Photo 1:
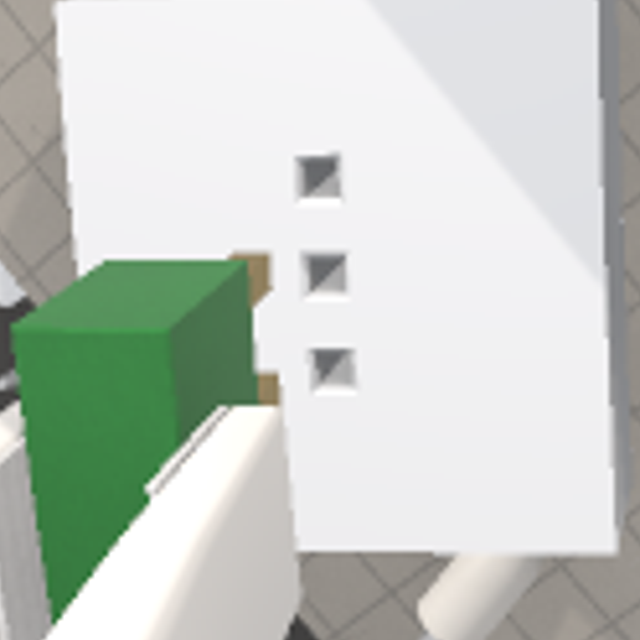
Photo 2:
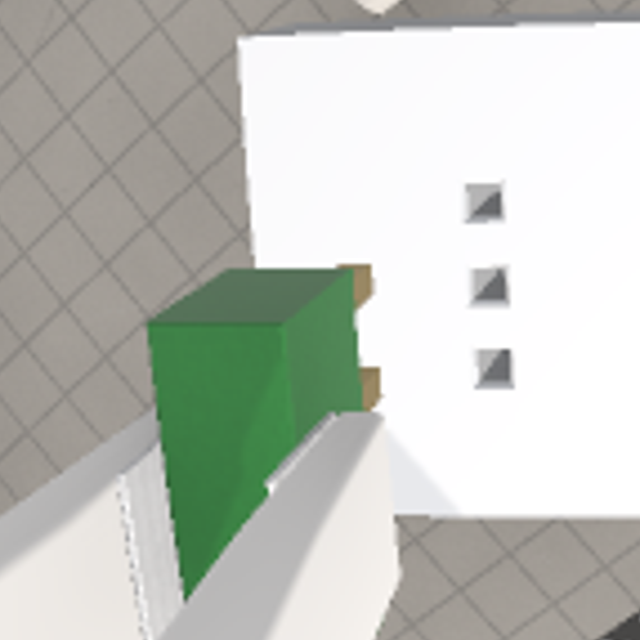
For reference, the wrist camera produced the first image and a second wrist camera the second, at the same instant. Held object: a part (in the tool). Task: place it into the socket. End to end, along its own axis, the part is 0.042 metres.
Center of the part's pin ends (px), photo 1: (263, 390)
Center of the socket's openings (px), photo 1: (325, 277)
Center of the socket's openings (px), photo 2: (487, 285)
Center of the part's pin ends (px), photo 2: (365, 382)
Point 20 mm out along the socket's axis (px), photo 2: (455, 323)
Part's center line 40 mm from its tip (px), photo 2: (244, 518)
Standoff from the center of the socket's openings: 44.3 mm
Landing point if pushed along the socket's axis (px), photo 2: (453, 286)
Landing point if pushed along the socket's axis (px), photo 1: (364, 275)
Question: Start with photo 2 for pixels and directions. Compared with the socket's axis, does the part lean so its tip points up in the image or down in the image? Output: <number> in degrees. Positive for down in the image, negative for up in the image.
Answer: 0
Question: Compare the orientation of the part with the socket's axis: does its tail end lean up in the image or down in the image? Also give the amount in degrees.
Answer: 0°
